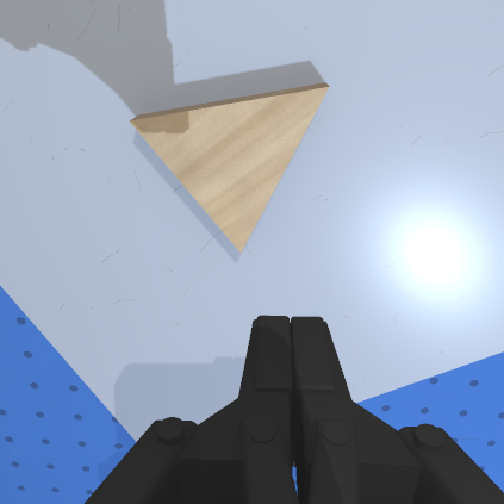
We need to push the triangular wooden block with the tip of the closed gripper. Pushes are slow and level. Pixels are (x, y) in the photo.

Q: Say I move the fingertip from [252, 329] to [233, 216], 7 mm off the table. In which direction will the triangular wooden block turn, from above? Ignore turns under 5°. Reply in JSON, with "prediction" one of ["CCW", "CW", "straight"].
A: {"prediction": "straight"}
